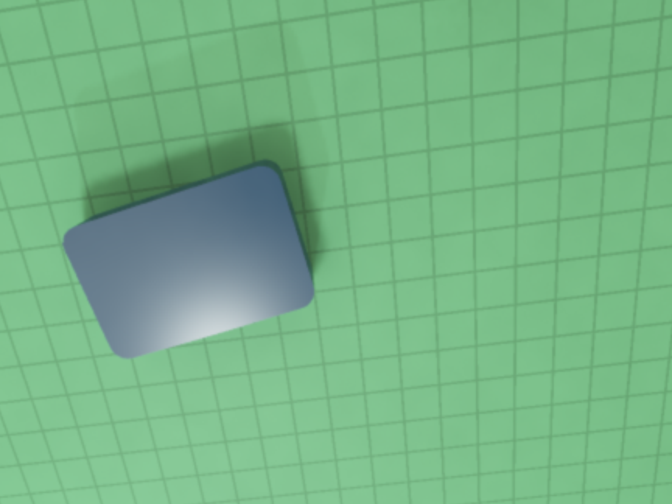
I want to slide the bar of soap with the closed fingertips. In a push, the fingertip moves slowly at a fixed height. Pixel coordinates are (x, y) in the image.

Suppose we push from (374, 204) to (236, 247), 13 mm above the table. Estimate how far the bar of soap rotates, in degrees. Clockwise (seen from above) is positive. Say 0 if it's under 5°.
0
